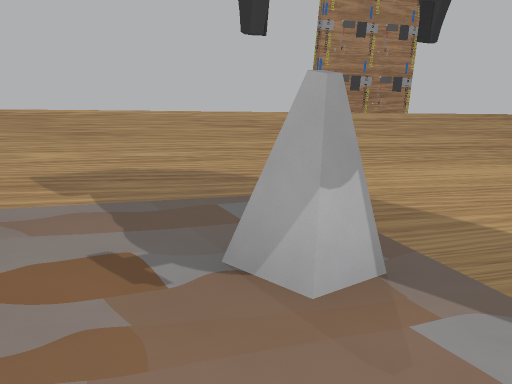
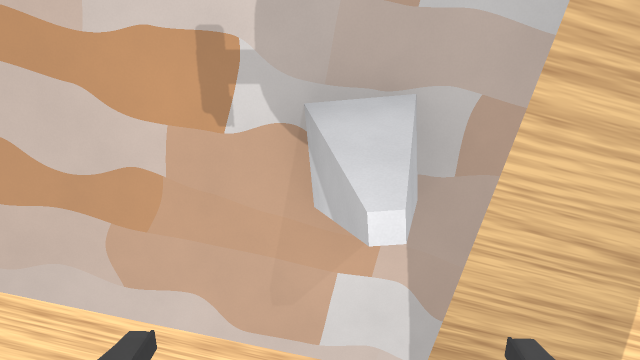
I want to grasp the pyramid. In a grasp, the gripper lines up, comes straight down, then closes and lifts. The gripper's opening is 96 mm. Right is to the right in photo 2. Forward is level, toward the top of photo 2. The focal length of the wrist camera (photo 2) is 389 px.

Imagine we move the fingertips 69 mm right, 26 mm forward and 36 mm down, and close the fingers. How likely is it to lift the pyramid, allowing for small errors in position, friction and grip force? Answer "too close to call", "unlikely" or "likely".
unlikely

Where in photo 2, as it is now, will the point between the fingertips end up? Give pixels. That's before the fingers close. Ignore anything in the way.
[534, 207]

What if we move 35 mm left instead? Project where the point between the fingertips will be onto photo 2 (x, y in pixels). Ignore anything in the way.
[202, 340]

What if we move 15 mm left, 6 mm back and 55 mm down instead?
[294, 259]
